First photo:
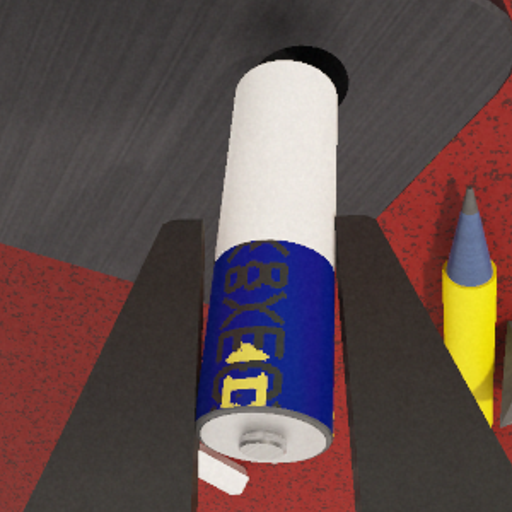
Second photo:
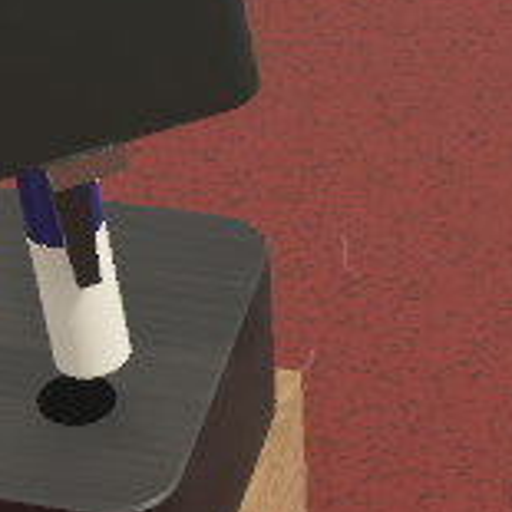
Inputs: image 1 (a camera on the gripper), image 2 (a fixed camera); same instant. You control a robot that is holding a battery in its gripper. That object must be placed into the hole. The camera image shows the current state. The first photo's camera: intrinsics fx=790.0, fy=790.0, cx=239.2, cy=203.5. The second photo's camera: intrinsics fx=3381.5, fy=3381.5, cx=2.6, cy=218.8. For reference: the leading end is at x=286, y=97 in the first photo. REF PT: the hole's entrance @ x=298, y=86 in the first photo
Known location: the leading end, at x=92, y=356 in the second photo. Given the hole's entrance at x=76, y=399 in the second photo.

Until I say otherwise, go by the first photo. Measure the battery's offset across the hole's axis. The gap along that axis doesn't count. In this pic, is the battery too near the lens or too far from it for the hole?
Too near
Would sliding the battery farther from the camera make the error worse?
No
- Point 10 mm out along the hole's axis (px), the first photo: x=303, y=130
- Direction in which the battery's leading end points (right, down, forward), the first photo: [0.08, -0.78, 0.62]
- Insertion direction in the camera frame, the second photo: [0.09, 0.78, 0.62]
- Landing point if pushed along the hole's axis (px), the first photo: x=283, y=64
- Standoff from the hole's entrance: 7.6 mm
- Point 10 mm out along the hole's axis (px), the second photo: x=72, y=358
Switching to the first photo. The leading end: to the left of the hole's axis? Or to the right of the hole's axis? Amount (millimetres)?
Left, 2.0 mm
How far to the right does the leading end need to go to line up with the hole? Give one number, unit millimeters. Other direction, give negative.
2.0
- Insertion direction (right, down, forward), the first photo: [-0.01, -0.73, 0.68]
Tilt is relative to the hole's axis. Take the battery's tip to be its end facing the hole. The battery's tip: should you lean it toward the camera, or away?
away
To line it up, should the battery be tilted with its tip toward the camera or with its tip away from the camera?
Tilt it 4° with its tip away from the camera.
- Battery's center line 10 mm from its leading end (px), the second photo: x=83, y=313
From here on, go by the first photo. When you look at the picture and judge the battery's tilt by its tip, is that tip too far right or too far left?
The tip is too far right.
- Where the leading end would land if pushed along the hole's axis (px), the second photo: x=95, y=386
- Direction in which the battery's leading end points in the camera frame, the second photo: [0.18, 0.82, 0.54]
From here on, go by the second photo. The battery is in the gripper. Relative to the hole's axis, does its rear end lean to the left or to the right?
Left
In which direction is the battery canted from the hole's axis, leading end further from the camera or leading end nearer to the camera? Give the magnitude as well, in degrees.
Nearer, 5 deg
